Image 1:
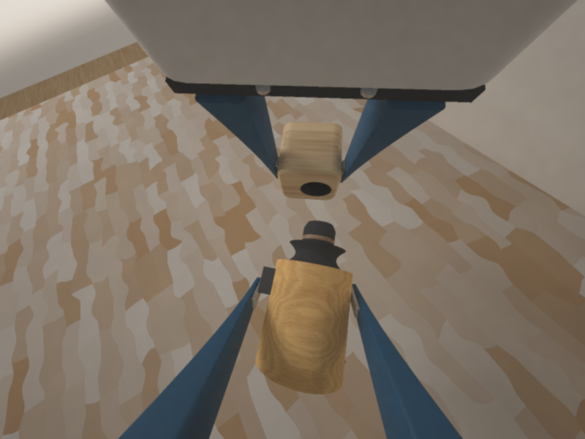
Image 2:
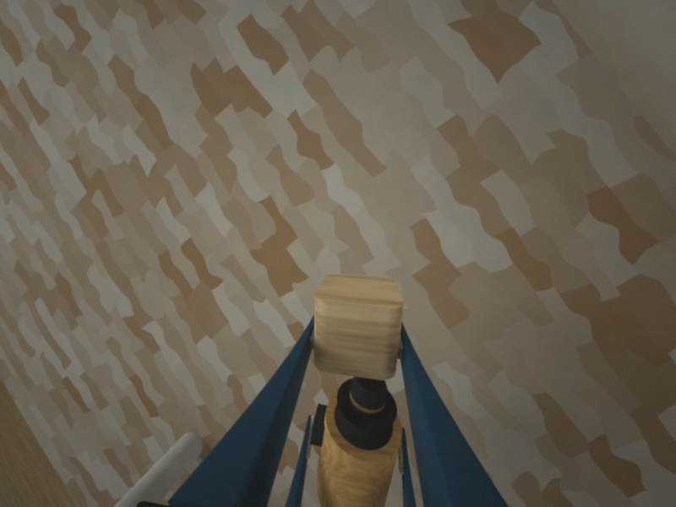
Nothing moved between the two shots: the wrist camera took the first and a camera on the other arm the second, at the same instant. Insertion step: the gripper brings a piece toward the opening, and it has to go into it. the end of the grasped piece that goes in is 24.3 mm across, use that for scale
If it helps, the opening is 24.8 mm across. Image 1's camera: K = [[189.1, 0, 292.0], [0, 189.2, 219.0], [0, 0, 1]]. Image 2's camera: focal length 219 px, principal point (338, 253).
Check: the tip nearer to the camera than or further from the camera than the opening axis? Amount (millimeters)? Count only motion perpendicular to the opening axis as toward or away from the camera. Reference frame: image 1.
Further, 6 mm
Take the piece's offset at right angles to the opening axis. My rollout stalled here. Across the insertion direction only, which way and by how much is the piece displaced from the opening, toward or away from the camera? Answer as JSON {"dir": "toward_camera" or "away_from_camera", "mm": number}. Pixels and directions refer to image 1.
{"dir": "away_from_camera", "mm": 6}
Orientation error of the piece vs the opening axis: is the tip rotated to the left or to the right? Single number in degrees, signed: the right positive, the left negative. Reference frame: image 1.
+5
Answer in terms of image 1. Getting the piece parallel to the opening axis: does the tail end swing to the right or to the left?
Right
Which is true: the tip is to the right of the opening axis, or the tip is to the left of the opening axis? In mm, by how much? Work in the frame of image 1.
Right, 5 mm
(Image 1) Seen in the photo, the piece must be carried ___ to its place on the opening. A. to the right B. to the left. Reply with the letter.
B
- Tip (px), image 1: (320, 224)
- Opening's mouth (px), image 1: (315, 189)
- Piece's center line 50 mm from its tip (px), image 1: (309, 292)
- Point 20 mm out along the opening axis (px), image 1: (314, 213)
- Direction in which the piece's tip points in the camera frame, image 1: [0.19, -0.94, 0.29]
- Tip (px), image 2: (370, 379)
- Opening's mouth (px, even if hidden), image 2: (364, 349)
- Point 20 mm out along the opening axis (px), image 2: (362, 376)
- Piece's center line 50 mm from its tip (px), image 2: (359, 436)
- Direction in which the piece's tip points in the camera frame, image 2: [0.13, -0.96, -0.23]
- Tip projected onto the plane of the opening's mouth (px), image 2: (373, 345)
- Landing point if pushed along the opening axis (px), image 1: (322, 193)
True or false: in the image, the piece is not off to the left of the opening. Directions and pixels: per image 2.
True
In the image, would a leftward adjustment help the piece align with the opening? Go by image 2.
Yes
